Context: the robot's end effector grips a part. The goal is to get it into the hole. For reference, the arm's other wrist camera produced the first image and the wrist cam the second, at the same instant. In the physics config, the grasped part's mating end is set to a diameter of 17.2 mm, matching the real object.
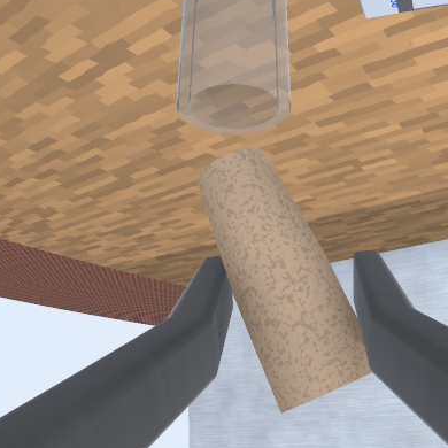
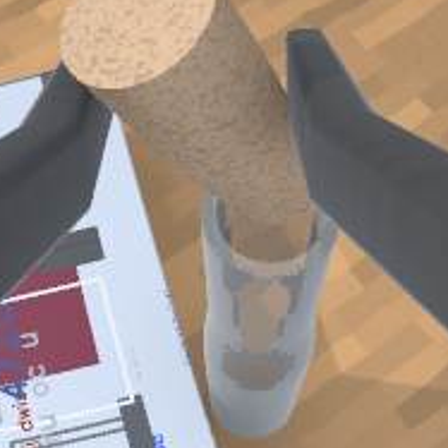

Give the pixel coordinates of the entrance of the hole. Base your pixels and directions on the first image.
x=233, y=107

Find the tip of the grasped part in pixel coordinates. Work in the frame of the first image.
x=232, y=169

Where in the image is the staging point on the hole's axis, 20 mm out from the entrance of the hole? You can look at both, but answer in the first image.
x=233, y=203

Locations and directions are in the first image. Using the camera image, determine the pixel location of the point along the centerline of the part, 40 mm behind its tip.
x=323, y=372

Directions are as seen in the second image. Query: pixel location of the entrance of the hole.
x=271, y=211

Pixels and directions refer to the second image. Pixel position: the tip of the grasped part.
x=275, y=180

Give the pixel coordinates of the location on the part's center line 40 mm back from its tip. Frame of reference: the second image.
x=149, y=29

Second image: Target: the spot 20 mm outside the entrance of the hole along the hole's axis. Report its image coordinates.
x=276, y=151

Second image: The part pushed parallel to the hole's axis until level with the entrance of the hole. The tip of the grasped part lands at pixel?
x=272, y=219

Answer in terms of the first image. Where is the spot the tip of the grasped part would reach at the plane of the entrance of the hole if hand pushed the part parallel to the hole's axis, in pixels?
x=232, y=104

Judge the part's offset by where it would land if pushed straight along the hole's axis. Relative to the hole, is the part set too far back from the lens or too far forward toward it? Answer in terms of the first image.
Too far forward toward the lens, 1.4 mm.

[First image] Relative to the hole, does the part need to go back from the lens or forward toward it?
Back from the lens, 1.4 mm.

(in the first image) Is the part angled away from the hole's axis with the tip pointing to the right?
no

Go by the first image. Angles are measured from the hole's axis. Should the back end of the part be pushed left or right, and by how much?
Left, 22°

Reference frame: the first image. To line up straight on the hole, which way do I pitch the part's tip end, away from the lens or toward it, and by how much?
Toward the lens, 3°
